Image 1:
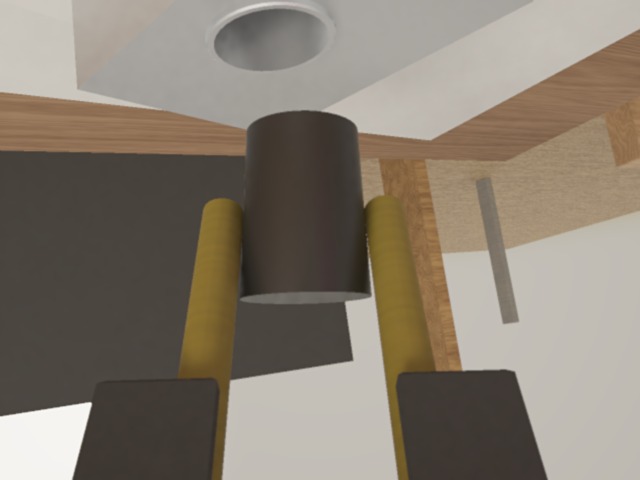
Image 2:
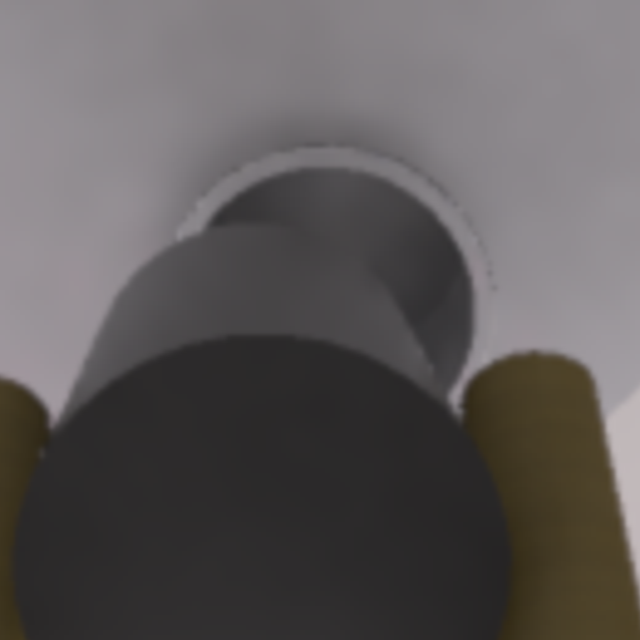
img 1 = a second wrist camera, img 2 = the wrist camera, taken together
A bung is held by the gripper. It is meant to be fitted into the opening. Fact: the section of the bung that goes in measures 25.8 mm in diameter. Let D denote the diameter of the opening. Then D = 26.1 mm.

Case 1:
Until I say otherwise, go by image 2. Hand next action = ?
Tilt the bung's rear end 6° to the left, pivoting on its leading end. Move the bung 4.0 mm to the right. Then push it straight in.

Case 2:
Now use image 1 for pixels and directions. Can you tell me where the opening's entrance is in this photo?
(272, 42)

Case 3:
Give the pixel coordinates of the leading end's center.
(302, 133)

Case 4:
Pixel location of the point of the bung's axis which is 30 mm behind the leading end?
(305, 268)

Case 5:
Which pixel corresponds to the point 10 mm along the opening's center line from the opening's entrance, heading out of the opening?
(277, 83)

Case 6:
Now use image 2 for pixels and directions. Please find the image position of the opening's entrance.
(324, 315)

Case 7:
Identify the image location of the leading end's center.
(253, 383)

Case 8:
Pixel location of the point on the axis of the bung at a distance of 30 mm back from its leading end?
(259, 531)

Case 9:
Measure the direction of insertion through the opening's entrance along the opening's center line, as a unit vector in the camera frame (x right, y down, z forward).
[0.13, -0.29, 0.95]

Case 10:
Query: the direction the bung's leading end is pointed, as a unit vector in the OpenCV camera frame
[0.02, -0.29, 0.96]

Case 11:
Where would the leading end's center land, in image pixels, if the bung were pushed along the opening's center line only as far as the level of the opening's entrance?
(277, 310)

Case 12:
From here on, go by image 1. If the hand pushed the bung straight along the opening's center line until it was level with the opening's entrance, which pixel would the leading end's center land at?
(289, 42)
